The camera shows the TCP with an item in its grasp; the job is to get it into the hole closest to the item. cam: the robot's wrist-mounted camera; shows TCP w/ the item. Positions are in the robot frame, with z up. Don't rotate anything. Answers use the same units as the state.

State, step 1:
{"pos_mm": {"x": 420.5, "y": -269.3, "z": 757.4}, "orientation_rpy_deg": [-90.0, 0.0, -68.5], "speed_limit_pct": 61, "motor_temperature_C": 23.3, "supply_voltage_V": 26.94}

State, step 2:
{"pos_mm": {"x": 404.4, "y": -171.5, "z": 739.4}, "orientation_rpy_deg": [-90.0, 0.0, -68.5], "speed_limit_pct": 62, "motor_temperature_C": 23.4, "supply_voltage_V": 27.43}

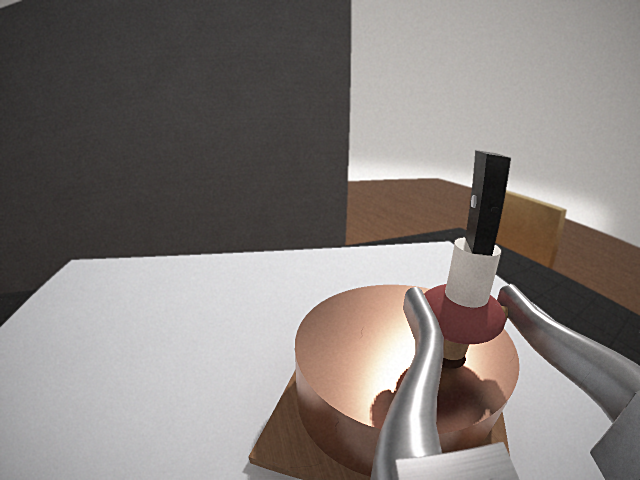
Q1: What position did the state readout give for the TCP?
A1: {"x": 404.4, "y": -171.5, "z": 739.4}

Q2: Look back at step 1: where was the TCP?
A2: {"x": 420.5, "y": -269.3, "z": 757.4}

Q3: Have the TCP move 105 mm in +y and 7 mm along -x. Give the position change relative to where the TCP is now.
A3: {"x": -7.0, "y": 105.0, "z": 0.0}
